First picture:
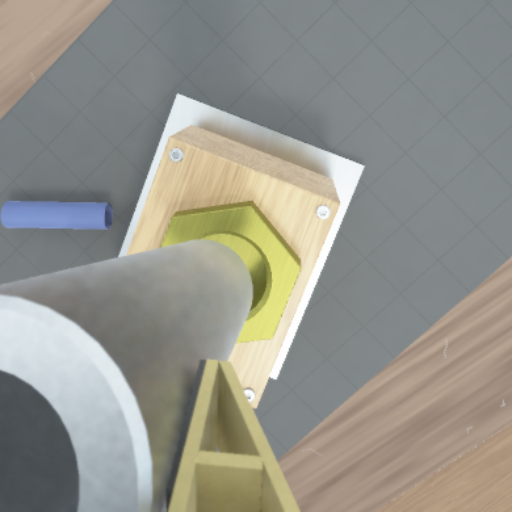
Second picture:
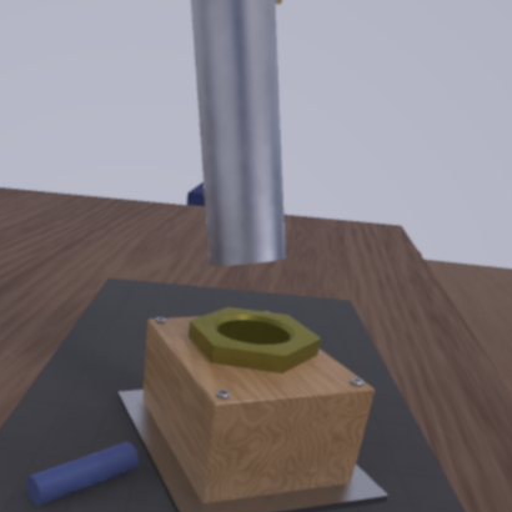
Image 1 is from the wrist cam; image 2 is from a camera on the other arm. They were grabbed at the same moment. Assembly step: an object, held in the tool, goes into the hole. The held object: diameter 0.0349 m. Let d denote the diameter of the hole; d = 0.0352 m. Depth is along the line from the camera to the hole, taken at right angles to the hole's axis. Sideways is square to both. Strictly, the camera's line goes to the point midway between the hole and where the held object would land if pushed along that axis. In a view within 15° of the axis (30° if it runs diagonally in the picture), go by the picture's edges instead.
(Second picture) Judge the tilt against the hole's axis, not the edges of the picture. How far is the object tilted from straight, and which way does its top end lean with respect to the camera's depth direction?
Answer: 10 degrees, top end away from the camera
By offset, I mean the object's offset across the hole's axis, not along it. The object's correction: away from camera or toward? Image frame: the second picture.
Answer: Toward the camera.
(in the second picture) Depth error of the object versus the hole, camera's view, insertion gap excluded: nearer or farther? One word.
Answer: farther
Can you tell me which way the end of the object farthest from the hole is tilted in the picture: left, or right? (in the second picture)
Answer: Left
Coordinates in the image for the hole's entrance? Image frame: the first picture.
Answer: (222, 278)
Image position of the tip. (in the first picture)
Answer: (201, 292)
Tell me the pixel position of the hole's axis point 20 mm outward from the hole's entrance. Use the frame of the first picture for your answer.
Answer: (214, 299)
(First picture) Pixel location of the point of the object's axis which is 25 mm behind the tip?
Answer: (187, 303)
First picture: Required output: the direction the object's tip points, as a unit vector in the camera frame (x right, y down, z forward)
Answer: [0.05, 0.15, 0.99]
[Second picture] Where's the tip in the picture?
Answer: (247, 261)
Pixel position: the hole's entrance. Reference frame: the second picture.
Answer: (253, 328)
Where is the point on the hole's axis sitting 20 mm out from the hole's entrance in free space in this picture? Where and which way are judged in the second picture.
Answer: (259, 288)
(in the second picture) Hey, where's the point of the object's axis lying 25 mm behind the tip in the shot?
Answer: (243, 205)
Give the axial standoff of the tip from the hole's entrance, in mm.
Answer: 32
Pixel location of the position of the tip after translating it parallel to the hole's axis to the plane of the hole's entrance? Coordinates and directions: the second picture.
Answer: (238, 324)
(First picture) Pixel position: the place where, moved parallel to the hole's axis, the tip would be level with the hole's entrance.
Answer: (214, 260)
